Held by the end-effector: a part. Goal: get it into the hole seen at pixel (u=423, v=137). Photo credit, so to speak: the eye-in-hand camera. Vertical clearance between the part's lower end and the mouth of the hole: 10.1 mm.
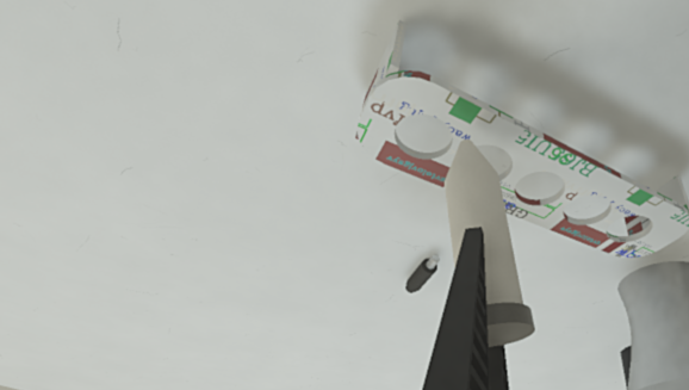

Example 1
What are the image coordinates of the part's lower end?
x=466, y=143

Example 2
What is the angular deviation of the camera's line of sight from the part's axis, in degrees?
48.9 degrees

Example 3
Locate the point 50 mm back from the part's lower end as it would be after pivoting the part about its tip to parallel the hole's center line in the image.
x=462, y=265

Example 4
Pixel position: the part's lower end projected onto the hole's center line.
x=421, y=157

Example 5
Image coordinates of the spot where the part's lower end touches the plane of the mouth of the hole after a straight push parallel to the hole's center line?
x=466, y=124

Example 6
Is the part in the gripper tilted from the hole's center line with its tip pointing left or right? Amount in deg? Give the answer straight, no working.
left, 8.6 degrees

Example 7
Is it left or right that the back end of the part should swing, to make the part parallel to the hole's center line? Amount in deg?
left, 8.6 degrees

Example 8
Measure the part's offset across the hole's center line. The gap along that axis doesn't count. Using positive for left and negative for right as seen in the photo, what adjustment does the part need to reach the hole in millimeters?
+15.3 mm

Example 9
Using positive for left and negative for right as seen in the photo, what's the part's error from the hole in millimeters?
-15.3 mm

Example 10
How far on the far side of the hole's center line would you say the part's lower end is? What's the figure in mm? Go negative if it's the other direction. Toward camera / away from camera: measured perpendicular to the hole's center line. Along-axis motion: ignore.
-8.3

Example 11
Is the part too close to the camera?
Yes.

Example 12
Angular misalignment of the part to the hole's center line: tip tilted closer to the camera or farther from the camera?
closer
